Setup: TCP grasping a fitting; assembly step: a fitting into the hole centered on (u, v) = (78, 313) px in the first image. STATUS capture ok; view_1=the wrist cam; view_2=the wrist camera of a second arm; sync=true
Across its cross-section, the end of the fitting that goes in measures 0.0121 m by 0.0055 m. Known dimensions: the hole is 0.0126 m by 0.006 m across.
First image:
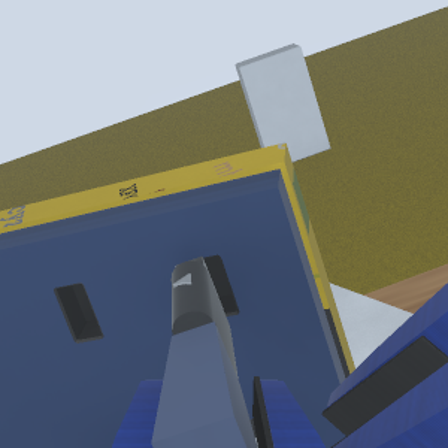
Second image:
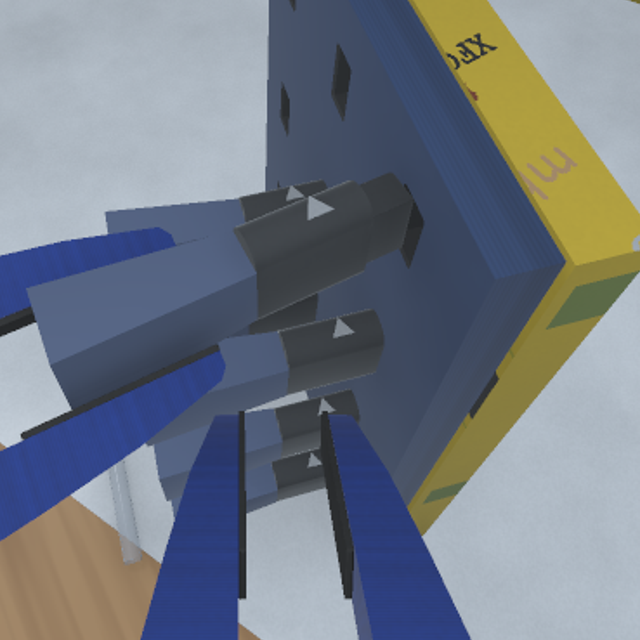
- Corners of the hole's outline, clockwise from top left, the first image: x=55, y=289, x=81, y=284, x=102, y=336, x=76, y=341
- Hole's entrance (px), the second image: x=340, y=83
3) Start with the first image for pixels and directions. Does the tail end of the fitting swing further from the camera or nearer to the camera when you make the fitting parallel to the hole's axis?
Further
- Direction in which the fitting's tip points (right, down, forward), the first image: [0.00, -0.22, 0.98]
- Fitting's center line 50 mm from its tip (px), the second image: x=63, y=354
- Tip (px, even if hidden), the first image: x=199, y=286
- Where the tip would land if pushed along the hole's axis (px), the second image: x=402, y=208
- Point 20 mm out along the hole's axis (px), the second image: x=225, y=105
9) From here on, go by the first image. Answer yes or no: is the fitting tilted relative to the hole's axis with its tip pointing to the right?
No
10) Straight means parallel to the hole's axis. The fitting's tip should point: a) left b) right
b
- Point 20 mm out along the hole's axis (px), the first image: x=44, y=378
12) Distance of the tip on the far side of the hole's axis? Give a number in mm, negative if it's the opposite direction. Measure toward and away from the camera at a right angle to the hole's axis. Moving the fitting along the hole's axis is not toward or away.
-17.8
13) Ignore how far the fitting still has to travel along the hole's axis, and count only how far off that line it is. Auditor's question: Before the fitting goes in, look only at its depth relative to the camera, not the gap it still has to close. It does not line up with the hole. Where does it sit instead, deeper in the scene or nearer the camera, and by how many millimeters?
Nearer the camera, 17.8 mm
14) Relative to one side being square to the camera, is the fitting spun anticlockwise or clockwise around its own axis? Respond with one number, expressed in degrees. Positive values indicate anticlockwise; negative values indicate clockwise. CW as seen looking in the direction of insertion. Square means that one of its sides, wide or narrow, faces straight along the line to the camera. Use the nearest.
16
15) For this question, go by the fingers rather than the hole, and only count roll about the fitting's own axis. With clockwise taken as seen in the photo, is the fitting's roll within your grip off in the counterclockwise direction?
Yes
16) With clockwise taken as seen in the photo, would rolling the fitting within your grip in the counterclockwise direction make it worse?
Yes
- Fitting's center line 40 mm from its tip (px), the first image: x=212, y=426
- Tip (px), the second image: x=397, y=209
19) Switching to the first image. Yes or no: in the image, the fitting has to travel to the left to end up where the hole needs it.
Yes
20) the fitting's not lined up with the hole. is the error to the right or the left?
to the right
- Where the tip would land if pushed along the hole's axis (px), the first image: x=200, y=284
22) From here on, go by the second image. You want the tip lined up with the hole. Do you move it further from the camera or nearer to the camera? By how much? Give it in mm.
Further, 16.8 mm
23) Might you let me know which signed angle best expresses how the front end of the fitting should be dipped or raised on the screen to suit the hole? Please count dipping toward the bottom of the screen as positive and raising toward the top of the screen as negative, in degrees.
+9°
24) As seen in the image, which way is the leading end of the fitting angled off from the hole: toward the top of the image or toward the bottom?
top
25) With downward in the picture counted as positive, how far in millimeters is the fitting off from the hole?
+21.2 mm
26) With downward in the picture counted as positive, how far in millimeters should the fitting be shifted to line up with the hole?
-21.2 mm
